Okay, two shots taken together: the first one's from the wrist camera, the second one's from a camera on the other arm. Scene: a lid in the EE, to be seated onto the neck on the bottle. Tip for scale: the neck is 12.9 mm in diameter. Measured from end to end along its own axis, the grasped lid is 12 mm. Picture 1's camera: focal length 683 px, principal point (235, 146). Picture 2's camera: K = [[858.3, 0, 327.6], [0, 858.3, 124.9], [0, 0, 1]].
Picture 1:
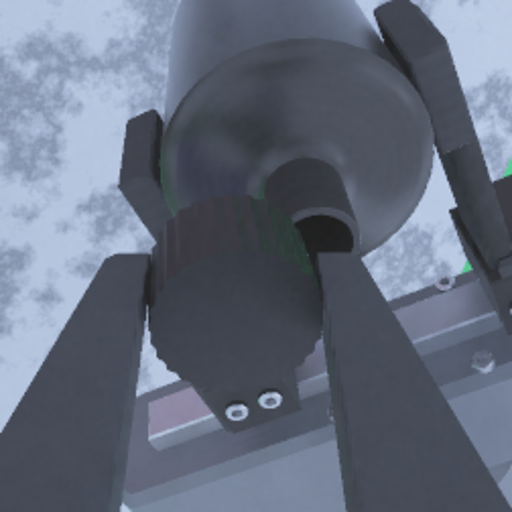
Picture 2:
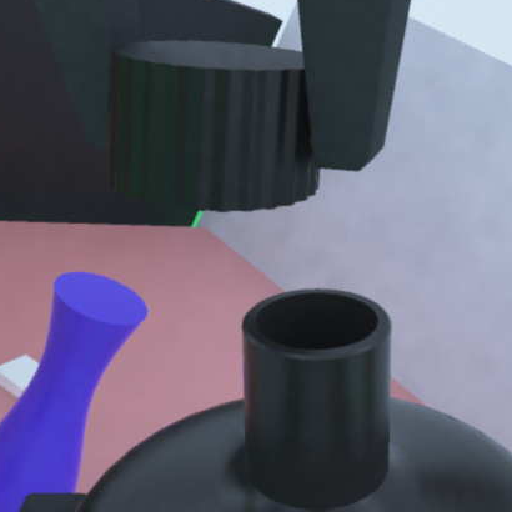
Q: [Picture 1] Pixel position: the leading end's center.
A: (228, 262)

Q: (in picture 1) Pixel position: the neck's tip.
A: (317, 245)

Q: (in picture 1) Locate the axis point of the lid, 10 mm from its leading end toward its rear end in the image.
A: (235, 312)

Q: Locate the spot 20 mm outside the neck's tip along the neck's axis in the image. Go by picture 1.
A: (343, 348)

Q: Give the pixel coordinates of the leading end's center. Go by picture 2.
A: (214, 180)

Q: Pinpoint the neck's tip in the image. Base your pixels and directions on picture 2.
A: (316, 319)

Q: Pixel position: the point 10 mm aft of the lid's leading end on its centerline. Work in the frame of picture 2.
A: (219, 76)

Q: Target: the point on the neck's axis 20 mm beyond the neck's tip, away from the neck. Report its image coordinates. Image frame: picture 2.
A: (316, 92)

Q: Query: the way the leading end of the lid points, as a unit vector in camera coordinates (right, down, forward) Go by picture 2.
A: [-0.07, 0.98, 0.20]

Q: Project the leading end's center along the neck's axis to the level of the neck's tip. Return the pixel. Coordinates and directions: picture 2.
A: (217, 272)

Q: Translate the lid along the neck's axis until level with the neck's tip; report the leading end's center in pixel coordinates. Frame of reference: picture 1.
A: (225, 219)

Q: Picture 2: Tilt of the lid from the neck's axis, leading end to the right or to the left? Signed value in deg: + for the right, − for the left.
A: -4

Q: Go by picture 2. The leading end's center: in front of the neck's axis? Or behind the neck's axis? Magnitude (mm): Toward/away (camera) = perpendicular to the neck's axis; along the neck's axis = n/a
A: 10.8 mm behind

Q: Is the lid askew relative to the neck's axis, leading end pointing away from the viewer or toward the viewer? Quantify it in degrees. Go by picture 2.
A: 2 degrees toward

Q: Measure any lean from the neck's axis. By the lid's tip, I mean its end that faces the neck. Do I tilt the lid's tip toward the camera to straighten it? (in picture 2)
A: No.
